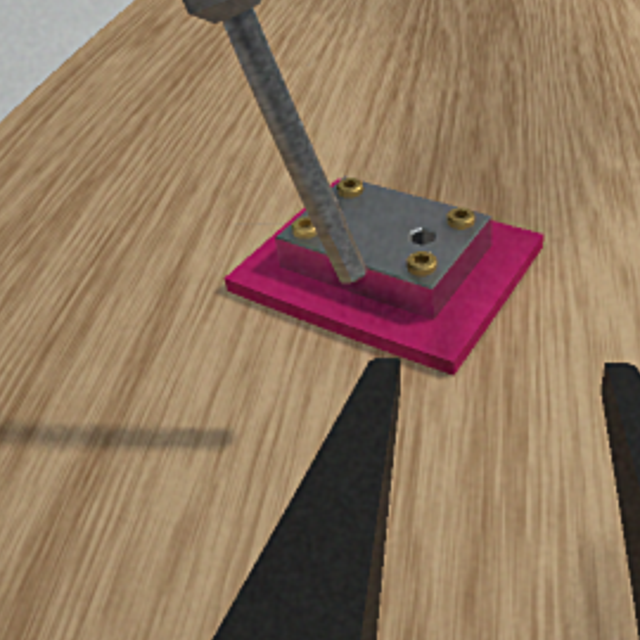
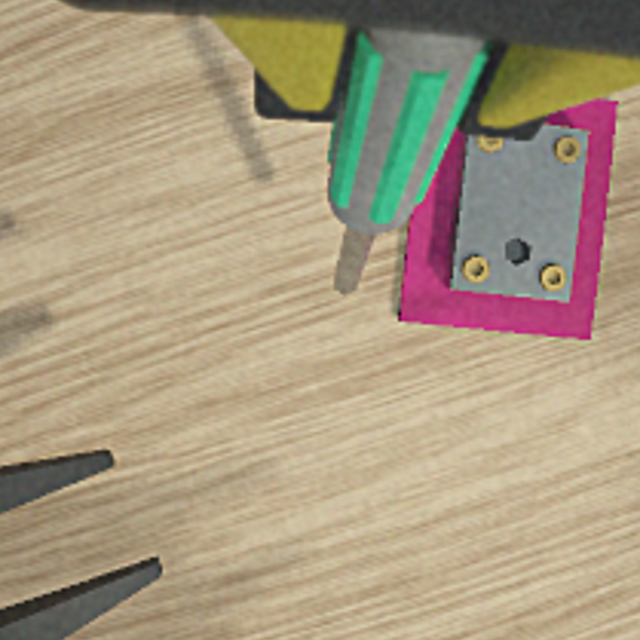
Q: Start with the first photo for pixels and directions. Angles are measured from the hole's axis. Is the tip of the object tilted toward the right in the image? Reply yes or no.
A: yes

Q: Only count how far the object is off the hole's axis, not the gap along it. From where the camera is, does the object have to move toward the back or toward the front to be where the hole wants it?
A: back

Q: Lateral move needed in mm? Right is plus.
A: 14.1 mm

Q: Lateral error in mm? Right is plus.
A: -14.1 mm

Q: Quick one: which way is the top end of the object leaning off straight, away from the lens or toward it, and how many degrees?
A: Away from the lens, 11.0°

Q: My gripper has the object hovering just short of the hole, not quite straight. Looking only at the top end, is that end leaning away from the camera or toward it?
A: Away from the camera.

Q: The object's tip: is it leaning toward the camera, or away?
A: toward
